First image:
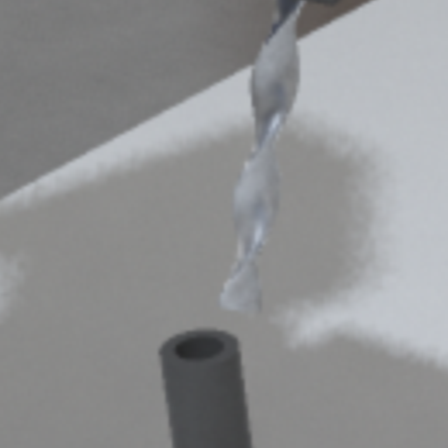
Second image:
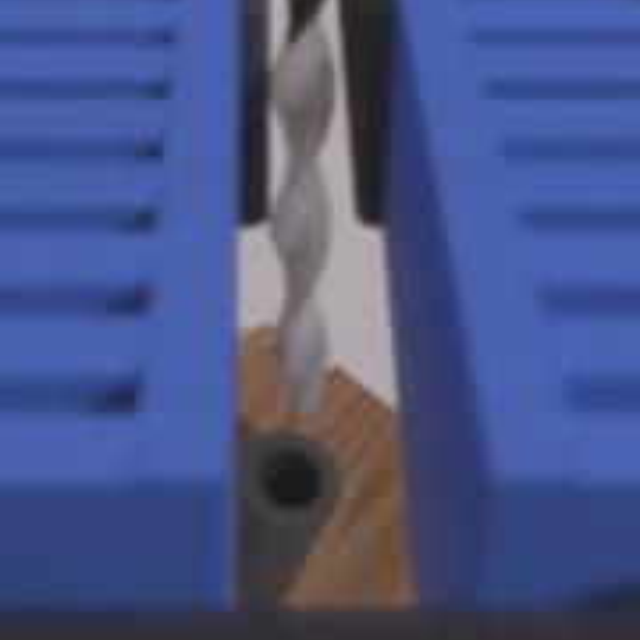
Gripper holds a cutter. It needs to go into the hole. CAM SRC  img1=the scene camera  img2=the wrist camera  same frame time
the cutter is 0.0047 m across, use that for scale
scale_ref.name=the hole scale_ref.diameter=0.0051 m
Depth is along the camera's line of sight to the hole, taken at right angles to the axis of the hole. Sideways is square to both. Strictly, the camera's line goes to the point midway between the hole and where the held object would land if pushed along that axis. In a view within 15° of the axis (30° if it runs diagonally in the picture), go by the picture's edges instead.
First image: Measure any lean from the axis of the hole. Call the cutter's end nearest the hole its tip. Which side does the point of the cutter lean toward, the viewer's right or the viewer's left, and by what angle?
The viewer's left, 16°
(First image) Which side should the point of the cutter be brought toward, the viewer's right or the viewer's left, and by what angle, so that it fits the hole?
The viewer's right, 16°
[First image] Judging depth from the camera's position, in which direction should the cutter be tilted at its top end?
Toward the camera's position
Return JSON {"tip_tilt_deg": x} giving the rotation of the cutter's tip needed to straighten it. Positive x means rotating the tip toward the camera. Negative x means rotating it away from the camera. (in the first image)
{"tip_tilt_deg": -11}
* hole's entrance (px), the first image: [199, 348]
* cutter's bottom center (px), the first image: [239, 308]
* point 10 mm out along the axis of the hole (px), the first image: [187, 258]
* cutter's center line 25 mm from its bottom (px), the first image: [277, 61]
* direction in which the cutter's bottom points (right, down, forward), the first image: [-0.19, 0.91, 0.37]
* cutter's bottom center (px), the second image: [296, 397]
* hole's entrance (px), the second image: [290, 478]
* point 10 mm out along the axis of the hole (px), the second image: [325, 408]
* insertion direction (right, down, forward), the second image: [-0.24, 0.72, 0.65]
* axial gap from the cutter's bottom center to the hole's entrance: 4.1 mm
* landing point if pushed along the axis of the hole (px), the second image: [282, 425]
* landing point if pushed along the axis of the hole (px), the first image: [243, 344]
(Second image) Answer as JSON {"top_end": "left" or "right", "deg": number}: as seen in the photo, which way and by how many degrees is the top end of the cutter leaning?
{"top_end": "left", "deg": 18}
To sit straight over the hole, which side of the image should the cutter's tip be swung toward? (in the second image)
Left
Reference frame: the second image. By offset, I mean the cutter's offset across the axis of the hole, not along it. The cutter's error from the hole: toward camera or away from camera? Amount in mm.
Away from camera, 3.9 mm.
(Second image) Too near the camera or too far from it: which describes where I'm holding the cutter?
Too far from it.
